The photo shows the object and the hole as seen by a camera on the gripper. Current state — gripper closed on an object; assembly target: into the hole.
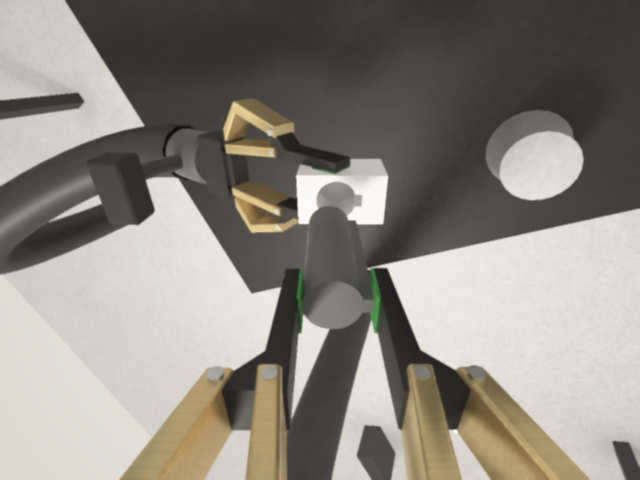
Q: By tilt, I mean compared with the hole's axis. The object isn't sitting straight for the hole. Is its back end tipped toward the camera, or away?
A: Toward

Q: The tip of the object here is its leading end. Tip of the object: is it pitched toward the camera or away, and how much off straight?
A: Away, 2.0°

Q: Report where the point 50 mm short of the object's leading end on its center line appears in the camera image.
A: (330, 270)

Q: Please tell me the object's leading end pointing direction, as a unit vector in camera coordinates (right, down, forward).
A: [0.00, -0.48, 0.88]

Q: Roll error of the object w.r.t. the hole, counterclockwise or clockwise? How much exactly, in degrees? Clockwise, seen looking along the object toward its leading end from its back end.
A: 0.0°

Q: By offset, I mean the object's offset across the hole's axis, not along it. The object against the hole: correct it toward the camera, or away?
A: toward the camera

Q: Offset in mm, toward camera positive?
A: -3 mm

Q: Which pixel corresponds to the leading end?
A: (328, 224)

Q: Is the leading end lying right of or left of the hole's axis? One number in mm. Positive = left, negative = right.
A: 5

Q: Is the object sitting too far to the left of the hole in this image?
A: Yes

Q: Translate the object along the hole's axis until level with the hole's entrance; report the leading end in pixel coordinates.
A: (329, 205)

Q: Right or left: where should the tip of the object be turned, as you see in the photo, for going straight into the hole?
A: right

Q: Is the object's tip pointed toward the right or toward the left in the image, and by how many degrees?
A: Toward the left, 2.0°

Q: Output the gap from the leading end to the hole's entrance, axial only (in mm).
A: 29 mm

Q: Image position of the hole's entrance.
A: (336, 200)

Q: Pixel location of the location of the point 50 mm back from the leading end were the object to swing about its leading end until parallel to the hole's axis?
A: (327, 273)

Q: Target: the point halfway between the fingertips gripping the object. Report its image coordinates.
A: (336, 285)

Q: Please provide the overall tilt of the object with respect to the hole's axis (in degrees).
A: 2.8°
